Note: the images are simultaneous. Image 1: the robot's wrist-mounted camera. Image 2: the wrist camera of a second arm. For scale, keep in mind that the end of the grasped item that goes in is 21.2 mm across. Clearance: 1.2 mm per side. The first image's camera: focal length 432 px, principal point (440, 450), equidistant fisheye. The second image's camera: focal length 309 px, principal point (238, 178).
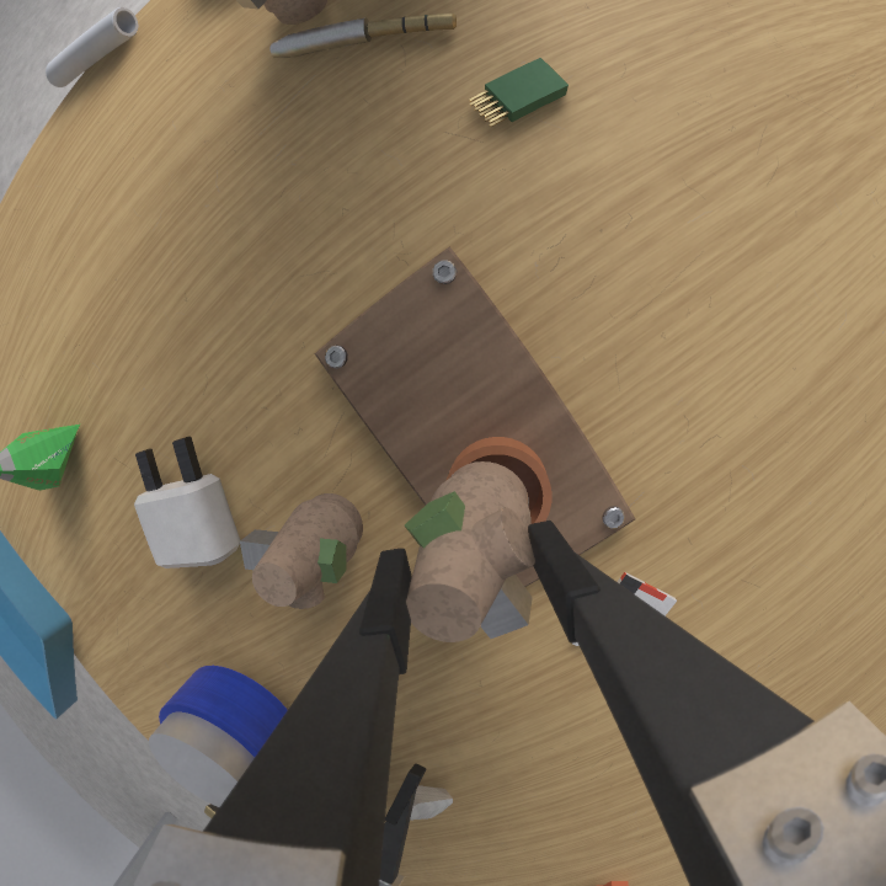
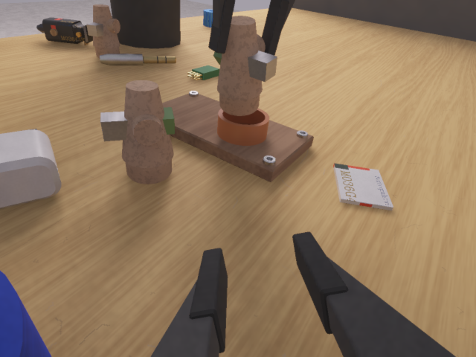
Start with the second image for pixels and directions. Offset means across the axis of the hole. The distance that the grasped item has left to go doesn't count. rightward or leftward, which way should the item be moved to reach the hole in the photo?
rightward
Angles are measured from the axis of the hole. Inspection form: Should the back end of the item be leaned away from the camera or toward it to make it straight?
The back end should be leaned 9° away from the camera.
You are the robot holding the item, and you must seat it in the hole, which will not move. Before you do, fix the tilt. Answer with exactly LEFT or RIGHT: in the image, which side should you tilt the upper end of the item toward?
RIGHT
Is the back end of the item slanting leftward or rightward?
It slants leftward.
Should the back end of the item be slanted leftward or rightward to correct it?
It should be slanted rightward.
